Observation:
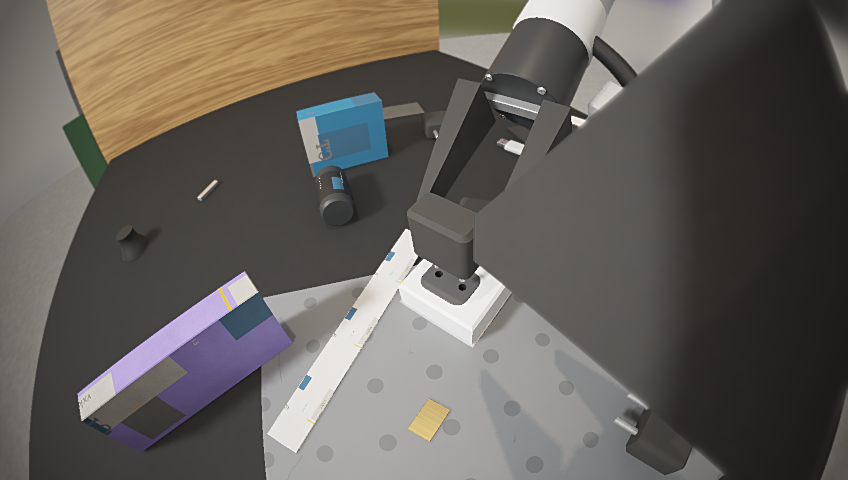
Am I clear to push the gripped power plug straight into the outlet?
Yes. It's lined up and straight, so push it straight in.
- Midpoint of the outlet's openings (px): [450, 280]
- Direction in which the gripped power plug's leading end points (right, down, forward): [0.10, 0.65, 0.75]
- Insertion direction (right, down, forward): [0.11, 0.65, 0.75]
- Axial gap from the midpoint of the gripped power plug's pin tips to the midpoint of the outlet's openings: 8.4 mm
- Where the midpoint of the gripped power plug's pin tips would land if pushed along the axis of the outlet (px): [450, 280]
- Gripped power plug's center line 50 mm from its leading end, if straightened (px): [445, 218]
